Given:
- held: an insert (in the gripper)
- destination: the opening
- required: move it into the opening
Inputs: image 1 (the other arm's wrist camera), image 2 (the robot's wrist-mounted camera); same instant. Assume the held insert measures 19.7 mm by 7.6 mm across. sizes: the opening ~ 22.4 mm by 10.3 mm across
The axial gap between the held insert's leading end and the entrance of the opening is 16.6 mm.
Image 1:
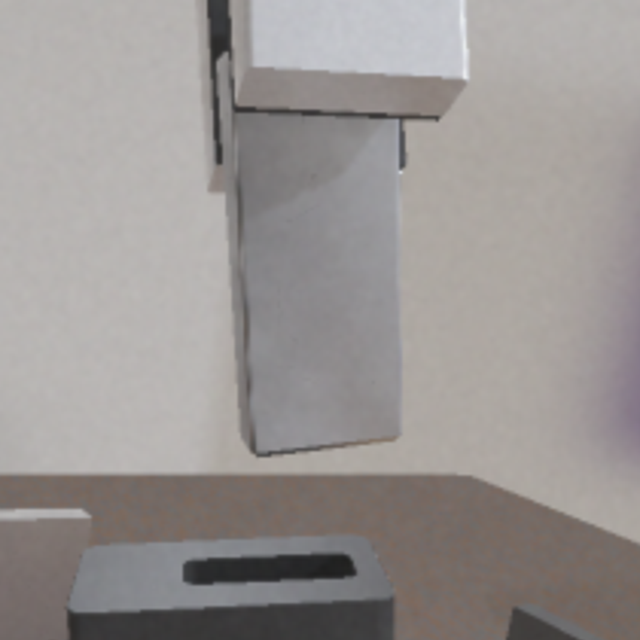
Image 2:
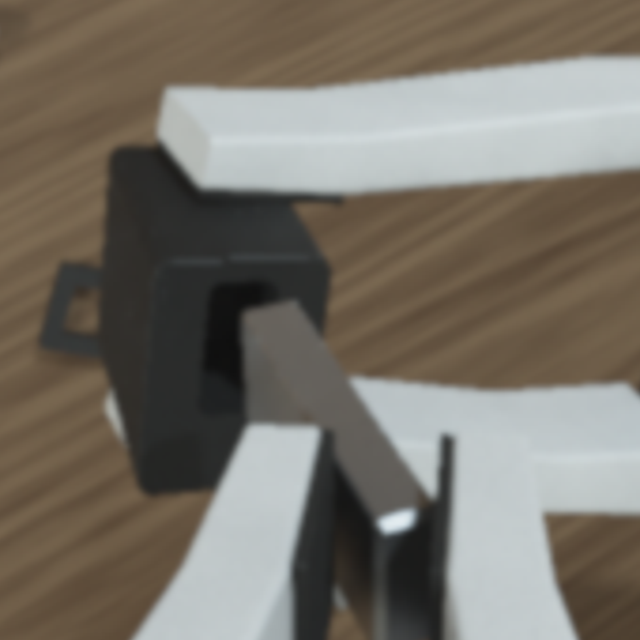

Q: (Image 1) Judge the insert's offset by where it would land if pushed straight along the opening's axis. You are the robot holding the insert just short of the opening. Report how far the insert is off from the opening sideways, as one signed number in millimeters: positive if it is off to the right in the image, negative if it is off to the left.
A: +7.0 mm

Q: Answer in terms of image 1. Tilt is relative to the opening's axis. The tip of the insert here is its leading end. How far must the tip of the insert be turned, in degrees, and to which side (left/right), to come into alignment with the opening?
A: 2 degrees, left

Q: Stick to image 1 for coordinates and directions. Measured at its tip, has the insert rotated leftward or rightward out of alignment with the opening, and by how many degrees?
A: Rightward, 2°

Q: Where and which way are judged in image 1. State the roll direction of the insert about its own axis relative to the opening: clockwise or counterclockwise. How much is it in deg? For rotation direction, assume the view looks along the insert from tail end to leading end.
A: counterclockwise, 9°

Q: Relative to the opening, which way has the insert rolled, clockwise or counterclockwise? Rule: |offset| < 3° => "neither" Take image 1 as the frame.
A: counterclockwise

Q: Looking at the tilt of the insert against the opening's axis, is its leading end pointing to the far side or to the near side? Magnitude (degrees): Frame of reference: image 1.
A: far side, 6°

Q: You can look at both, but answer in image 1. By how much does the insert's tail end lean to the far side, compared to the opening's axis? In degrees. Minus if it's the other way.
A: -6
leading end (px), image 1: (321, 442)
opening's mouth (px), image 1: (269, 568)
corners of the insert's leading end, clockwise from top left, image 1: (247, 444), (380, 428), (395, 441), (257, 458)
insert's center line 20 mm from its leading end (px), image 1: (315, 285)
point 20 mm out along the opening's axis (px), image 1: (265, 417)
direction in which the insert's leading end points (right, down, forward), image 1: [0.04, 0.94, 0.35]
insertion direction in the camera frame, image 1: [0.01, 0.97, 0.26]
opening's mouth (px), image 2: (237, 349)
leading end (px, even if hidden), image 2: (269, 363)
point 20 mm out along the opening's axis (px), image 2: (270, 421)
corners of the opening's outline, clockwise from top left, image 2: (209, 282), (279, 280), (264, 411), (196, 416)
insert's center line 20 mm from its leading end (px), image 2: (322, 447)
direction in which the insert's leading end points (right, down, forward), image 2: [-0.45, -0.43, 0.78]
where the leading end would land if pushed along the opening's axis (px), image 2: (242, 307)
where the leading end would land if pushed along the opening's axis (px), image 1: (322, 566)

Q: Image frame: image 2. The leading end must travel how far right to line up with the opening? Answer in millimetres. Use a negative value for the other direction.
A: -3.2

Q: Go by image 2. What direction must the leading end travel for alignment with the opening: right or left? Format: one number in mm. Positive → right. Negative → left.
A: -3.2
